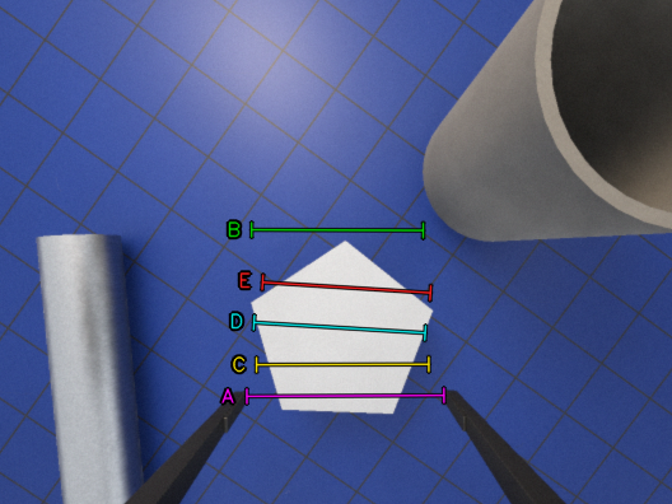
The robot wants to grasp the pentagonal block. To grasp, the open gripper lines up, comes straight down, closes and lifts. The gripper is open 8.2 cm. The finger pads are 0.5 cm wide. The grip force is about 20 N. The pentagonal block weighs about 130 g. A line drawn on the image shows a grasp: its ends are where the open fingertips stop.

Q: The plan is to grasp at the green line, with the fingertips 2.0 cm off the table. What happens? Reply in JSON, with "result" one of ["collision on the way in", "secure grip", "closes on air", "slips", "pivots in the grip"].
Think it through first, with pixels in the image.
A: Open fingertips: [251, 229] and [423, 230]
Way in: clear.
Between the pads: nothing. They close 0.3 cm to the side of it.
Answer: {"result": "closes on air"}
